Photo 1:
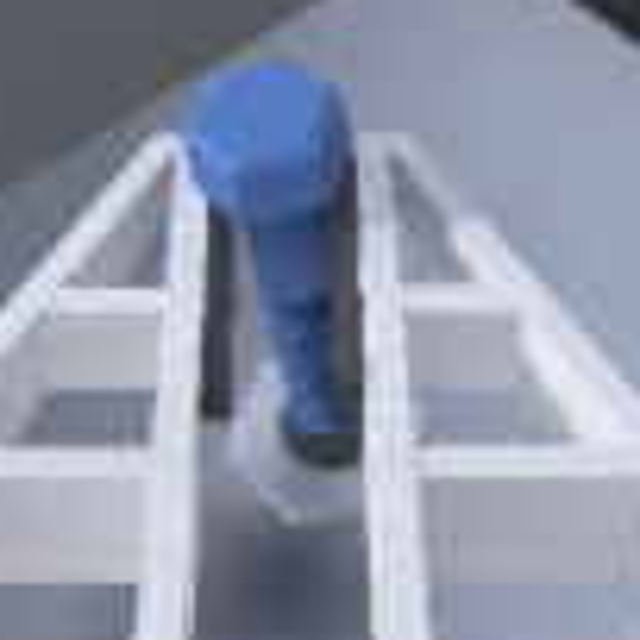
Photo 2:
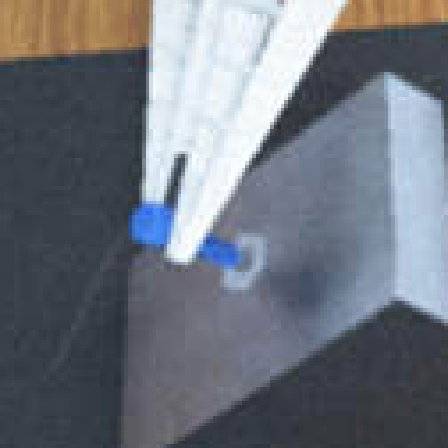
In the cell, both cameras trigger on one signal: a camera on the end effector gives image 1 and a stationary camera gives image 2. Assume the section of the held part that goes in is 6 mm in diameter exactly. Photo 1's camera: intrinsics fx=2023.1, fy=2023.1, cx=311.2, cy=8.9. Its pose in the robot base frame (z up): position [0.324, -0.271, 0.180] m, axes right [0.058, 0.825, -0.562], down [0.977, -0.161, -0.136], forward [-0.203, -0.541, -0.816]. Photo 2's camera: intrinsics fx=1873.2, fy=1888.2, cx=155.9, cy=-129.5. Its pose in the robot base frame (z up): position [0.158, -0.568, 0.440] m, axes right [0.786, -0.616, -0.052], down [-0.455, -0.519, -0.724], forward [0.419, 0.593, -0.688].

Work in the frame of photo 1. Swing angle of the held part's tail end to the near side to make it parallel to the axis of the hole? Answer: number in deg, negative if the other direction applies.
3
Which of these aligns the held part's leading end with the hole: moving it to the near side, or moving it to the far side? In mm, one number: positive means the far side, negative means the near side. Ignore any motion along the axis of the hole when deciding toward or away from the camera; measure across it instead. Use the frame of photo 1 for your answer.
0
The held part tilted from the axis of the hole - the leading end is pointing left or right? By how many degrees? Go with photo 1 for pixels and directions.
right, 10 deg
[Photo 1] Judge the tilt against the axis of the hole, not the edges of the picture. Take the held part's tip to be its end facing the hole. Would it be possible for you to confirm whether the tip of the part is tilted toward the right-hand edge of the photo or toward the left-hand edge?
It is tilted toward the right-hand edge.
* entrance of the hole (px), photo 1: (329, 428)
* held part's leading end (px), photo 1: (330, 404)
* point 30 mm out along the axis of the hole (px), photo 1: (337, 148)
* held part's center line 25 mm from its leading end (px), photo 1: (272, 160)
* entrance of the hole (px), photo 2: (240, 260)
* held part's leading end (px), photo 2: (232, 256)
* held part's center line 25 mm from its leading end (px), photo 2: (157, 226)
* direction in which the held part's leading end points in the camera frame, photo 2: [0.73, 0.40, 0.55]
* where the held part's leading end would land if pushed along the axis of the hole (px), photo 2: (240, 261)
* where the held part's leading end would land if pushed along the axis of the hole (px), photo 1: (329, 426)
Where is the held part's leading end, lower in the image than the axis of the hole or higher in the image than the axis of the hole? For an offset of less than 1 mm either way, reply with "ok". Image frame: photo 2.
ok
